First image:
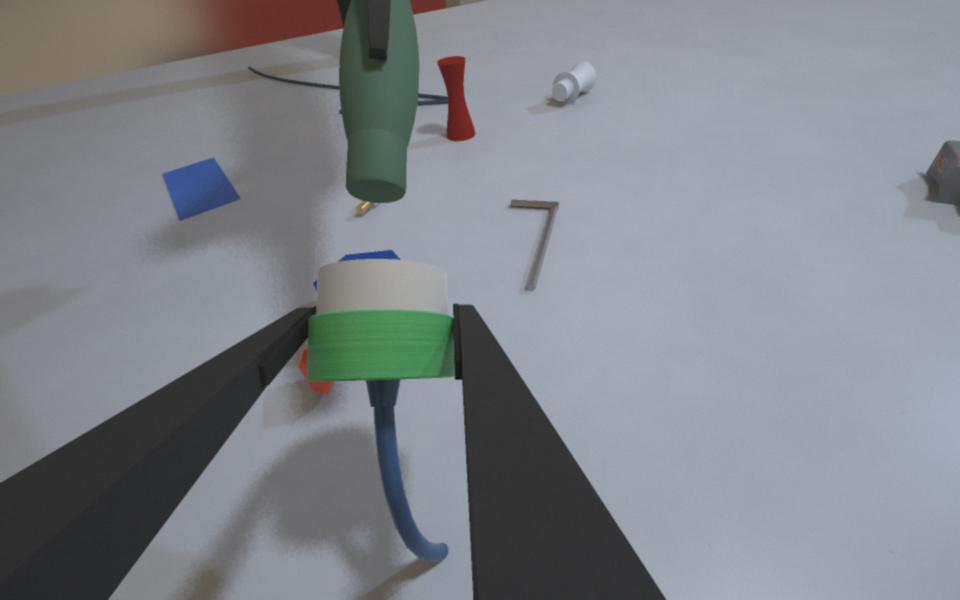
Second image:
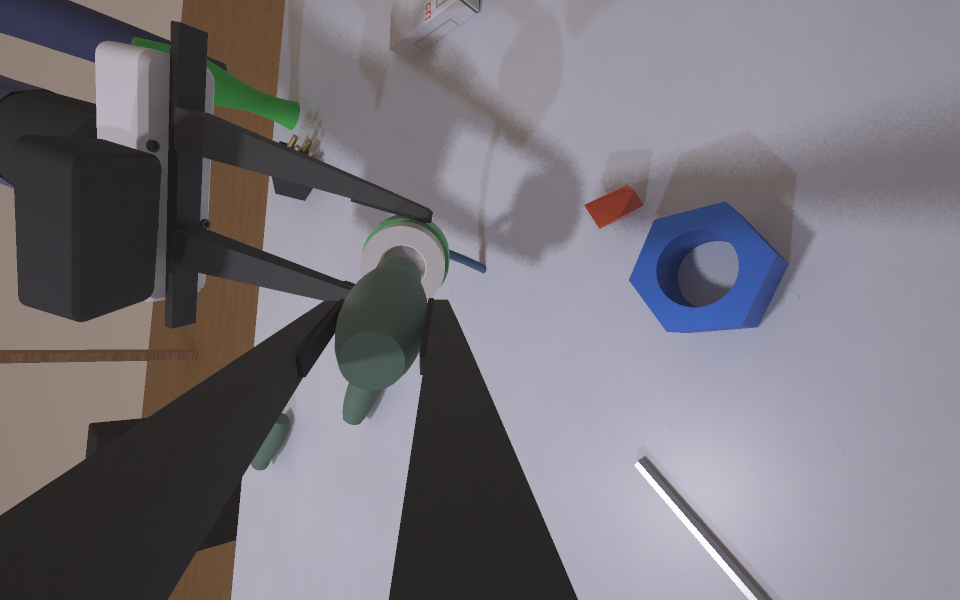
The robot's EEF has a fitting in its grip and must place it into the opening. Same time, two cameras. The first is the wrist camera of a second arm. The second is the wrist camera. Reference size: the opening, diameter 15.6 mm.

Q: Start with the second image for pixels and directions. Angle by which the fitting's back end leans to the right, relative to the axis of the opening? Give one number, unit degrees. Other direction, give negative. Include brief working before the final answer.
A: Tip at (397, 277)
50 mm back along its center line: (376, 347)
If it were straight, that would be at (368, 342)
The difference has a component of 7.1 px to the right
At about 5.12 px/mm, that's 7.1 / 5.12 = 1.4 mm
Its back end leans asin(1.4 / 50) = 2° that way, so its tip points to the left
Answer: 2
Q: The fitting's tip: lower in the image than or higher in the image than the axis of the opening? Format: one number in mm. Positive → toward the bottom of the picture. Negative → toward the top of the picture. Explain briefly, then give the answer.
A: Tip at (397, 277), opening at (402, 268)
Gap along the axis ≈ 20.3 mm
Pushed straight in, it lands at (404, 262)
Its miss has a component of 5.4 px toward the top of the picture
Scale that way ≈ 2.81 px/mm
Offset = 5.4 / 2.81 = 1.9 mm
Answer: -1.9
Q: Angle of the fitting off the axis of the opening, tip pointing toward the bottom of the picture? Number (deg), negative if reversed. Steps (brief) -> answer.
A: Tip at (397, 277)
50 mm back along its center line: (376, 347)
If it were straight, that would be at (368, 342)
The difference has a component of 5.1 px toward the bottom of the picture
At about 4.68 px/mm, that's 5.1 / 4.68 = 1.1 mm
Its back end leans asin(1.1 / 50) = 1° that way, so its tip points toward the top of the picture
Answer: -1
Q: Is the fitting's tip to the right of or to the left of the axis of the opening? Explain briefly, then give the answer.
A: Tip at (397, 277), opening at (402, 268)
Gap along the axis ≈ 20.3 mm
Pushed straight in, it lands at (404, 262)
Its miss has a component of 1.9 px to the right
Scale that way ≈ 2.9 px/mm
Offset = 1.9 / 2.9 = 0.7 mm
Answer: Right
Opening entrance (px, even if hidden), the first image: (384, 274)
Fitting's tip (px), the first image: (376, 192)
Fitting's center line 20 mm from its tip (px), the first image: (378, 116)
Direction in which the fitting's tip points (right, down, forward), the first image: [0.01, 0.98, -0.19]
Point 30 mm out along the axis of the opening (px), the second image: (391, 292)
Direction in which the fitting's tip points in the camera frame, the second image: [-0.09, -0.32, 0.94]
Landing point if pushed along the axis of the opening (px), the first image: (375, 274)
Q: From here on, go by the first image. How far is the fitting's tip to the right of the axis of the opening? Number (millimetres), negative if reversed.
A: -1.9
